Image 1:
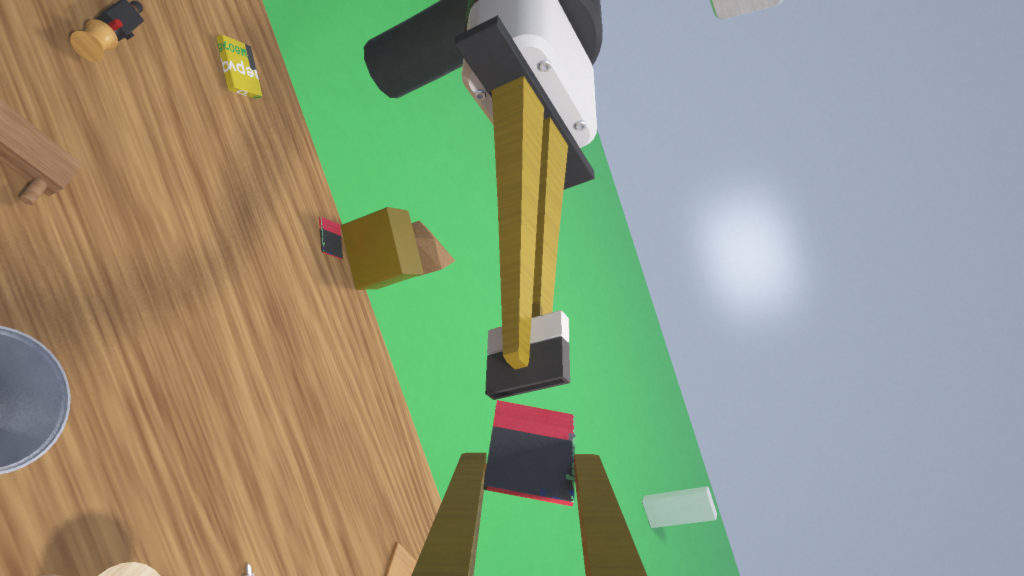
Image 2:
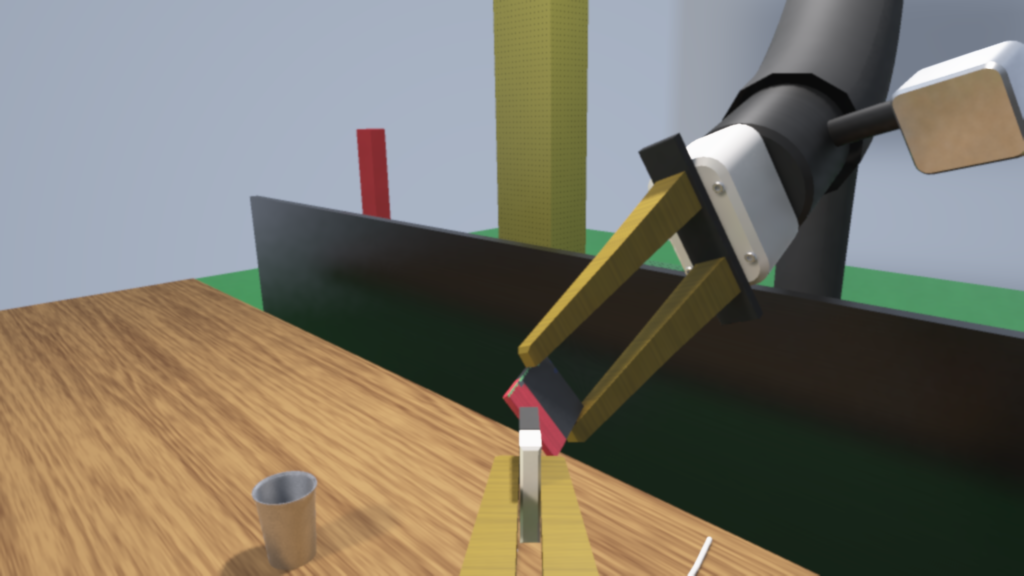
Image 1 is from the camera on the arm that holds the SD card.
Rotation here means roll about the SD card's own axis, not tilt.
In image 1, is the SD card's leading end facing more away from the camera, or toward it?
Away
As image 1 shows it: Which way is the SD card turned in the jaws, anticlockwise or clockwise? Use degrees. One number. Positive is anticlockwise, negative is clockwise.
-10
